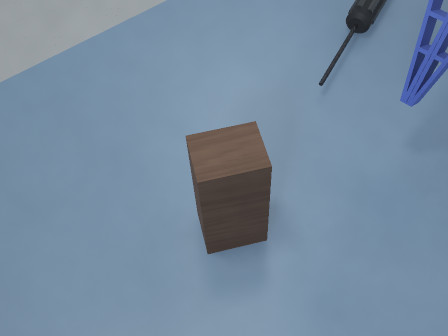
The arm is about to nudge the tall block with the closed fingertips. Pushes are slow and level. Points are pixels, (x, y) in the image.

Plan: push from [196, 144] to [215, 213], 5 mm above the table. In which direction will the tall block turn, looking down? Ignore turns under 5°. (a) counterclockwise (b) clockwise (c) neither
a
